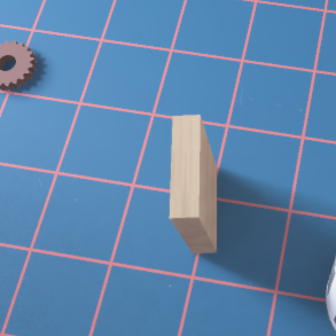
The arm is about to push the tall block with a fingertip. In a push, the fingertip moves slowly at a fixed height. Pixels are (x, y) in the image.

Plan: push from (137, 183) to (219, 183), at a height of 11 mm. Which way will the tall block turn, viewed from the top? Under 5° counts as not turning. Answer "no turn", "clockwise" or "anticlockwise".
clockwise

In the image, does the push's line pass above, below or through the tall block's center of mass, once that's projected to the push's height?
Above it

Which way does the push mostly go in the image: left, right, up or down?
right
